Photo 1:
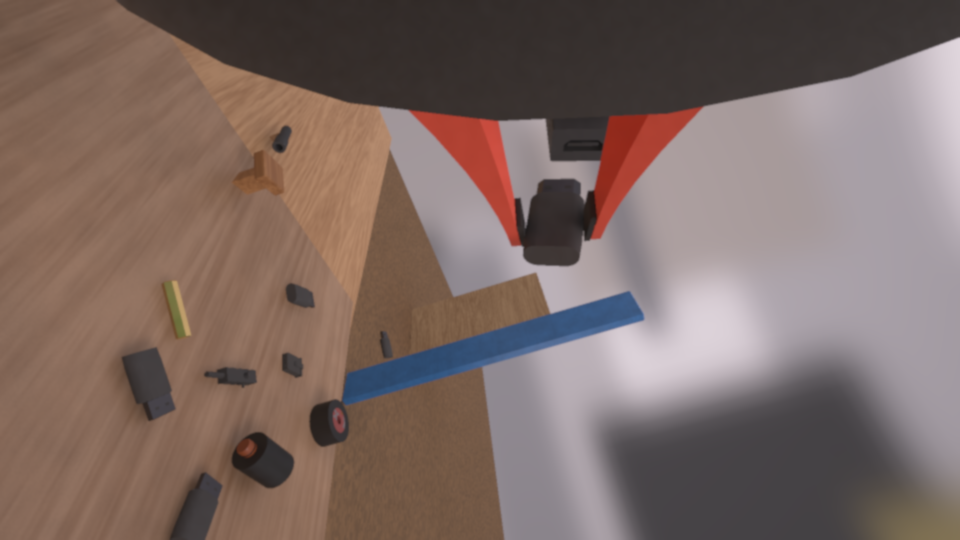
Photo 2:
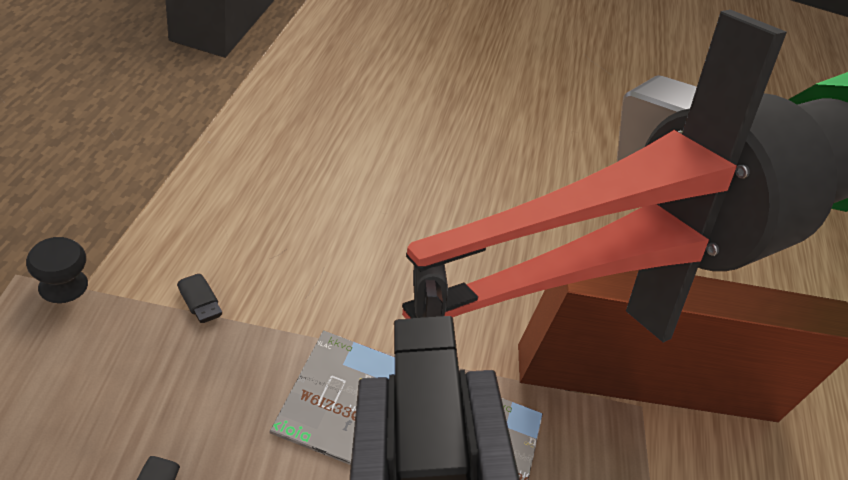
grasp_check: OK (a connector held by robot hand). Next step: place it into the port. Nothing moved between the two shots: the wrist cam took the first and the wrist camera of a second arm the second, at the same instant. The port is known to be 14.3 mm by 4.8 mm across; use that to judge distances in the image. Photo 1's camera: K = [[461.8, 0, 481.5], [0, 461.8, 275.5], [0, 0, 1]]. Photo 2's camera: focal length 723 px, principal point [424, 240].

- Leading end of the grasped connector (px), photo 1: [559, 183]
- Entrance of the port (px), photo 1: [583, 145]
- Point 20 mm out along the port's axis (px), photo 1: [590, 180]
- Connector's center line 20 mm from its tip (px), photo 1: [554, 226]
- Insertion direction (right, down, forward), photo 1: [0.02, -0.78, 0.63]
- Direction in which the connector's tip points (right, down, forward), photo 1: [0.18, -0.77, 0.61]
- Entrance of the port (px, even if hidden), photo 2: [425, 353]
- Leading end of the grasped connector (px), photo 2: [433, 317]
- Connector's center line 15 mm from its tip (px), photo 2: [430, 289]
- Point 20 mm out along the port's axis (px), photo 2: [422, 299]
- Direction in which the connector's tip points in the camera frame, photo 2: [0.05, 0.45, -0.89]
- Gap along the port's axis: 24.7 mm
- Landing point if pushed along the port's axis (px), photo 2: [438, 384]
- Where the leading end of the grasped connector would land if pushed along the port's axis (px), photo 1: [553, 139]
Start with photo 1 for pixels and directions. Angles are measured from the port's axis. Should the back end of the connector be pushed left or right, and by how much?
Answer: Right, 9°
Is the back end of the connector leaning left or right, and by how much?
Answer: Left, 9°
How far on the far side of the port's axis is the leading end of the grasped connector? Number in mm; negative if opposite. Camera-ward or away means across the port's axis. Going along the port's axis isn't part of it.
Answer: -5.4
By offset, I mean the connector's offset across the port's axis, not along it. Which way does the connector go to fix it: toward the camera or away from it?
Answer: Away from the camera, 5.4 mm.
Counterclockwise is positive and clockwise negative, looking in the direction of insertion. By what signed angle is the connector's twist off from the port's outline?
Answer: +7°
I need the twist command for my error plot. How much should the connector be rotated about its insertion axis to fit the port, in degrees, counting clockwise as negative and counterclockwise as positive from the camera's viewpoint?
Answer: -7°
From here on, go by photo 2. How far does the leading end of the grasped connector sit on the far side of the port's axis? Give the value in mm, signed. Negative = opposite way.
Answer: 11.1
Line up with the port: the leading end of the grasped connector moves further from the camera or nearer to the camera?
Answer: Nearer
